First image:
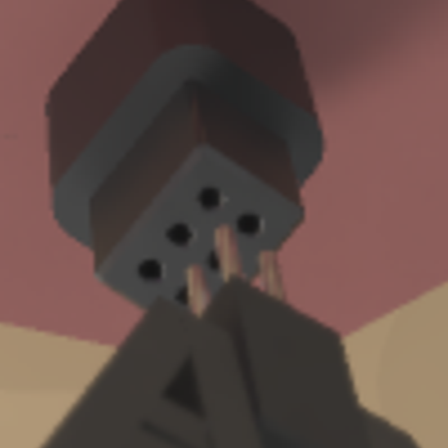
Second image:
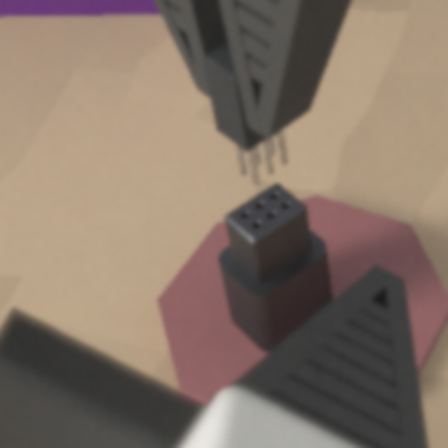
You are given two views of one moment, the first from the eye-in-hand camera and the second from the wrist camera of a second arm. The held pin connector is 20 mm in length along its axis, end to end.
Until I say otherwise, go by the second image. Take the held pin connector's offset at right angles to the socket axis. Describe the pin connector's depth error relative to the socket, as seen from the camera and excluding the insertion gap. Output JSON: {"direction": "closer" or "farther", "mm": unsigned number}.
{"direction": "farther", "mm": 1.2}

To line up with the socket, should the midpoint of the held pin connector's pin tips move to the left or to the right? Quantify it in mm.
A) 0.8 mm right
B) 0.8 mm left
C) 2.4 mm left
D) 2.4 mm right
B

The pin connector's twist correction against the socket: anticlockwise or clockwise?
The twist correction is clockwise.

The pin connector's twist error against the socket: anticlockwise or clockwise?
The twist error is anticlockwise.
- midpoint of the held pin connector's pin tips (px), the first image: (217, 286)
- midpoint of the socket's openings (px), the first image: (200, 248)
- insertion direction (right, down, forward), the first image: [0.02, -0.30, 0.95]
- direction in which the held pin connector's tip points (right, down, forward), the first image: [0.00, -0.33, 0.94]
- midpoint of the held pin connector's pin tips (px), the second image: (264, 167)
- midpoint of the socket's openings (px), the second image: (265, 209)
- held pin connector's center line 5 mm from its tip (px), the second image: (260, 141)
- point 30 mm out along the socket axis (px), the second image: (235, 33)
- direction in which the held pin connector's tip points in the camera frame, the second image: [0.05, 0.73, 0.68]
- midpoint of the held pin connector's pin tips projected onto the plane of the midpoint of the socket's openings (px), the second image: (270, 202)
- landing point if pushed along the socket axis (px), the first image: (206, 224)
